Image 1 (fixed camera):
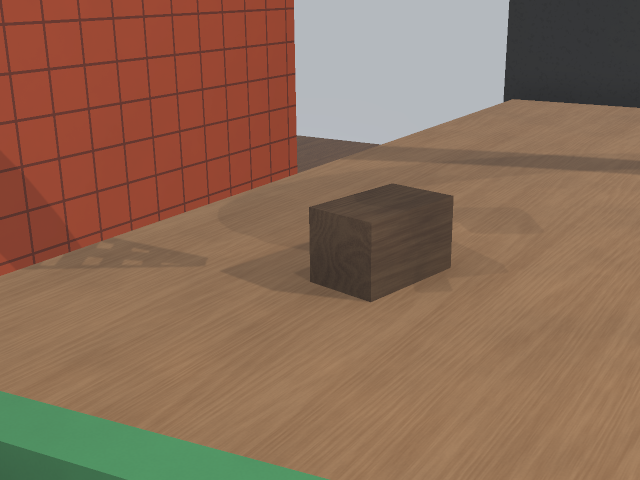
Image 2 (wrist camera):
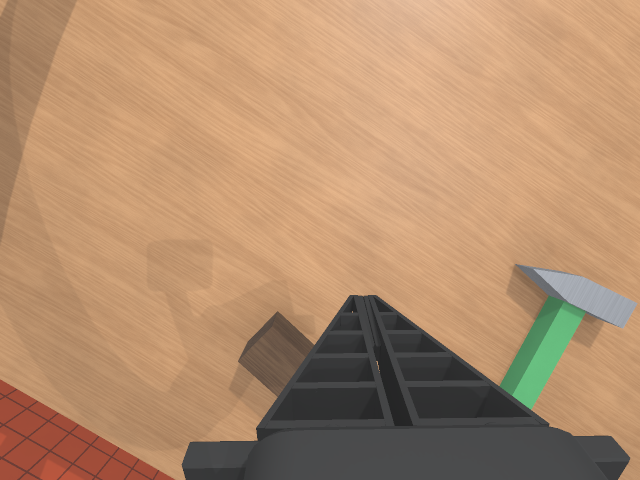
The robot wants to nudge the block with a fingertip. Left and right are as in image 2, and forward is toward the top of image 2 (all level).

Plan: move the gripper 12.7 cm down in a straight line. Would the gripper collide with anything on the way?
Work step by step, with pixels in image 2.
Path of the gripper's tip: [362, 302] to [339, 258]
Height above the table: 14.6 cm to 1.9 cm
Nothing is in the way.
Answer: No
